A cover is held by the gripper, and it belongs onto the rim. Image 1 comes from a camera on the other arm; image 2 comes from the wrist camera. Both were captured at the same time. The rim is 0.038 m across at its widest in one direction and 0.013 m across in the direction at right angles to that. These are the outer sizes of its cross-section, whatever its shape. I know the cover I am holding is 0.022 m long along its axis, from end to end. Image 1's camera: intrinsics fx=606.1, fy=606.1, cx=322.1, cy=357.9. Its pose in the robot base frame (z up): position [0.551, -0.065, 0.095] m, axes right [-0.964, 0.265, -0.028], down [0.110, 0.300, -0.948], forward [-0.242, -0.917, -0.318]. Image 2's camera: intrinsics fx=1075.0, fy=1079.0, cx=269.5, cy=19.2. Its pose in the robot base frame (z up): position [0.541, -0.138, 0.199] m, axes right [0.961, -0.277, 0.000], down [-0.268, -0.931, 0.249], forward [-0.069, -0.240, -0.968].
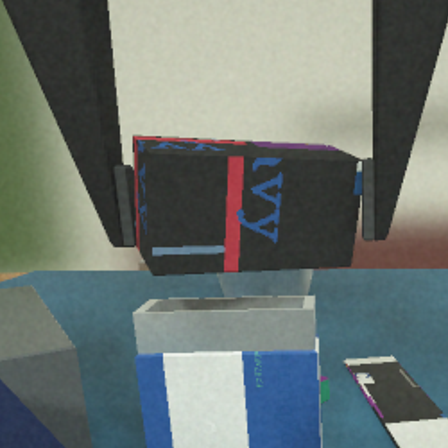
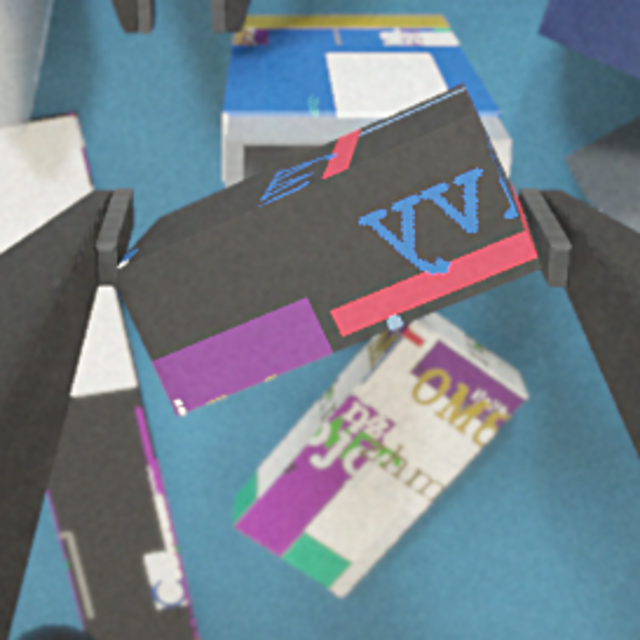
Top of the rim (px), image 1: (227, 303)
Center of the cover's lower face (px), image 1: (245, 257)
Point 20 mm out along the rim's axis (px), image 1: (220, 210)
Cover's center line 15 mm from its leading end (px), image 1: (249, 186)
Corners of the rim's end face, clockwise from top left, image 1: (132, 313), (150, 299), (315, 295), (313, 308)
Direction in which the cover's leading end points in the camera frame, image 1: [-0.12, 0.88, 0.46]
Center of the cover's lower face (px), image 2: (336, 213)
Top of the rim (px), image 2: (366, 185)
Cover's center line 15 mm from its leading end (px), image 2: (325, 249)
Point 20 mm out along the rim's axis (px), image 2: (381, 253)
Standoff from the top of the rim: 10 mm
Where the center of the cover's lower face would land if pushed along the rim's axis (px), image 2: (332, 181)
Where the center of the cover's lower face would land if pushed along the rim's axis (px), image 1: (248, 303)

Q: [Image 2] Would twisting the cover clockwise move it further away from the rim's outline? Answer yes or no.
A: No

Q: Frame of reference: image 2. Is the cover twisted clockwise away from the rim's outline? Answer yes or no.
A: No

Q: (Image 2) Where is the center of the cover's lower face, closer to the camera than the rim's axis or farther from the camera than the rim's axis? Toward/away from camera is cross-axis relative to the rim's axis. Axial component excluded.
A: Closer

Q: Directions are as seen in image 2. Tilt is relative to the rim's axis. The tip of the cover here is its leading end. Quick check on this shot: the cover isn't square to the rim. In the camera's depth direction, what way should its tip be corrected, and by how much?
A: Toward the camera, 11°

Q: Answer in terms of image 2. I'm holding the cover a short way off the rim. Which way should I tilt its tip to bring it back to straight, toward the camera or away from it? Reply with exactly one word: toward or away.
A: toward

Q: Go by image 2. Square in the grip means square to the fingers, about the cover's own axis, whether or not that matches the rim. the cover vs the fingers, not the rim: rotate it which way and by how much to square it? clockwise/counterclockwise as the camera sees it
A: clockwise, 25°
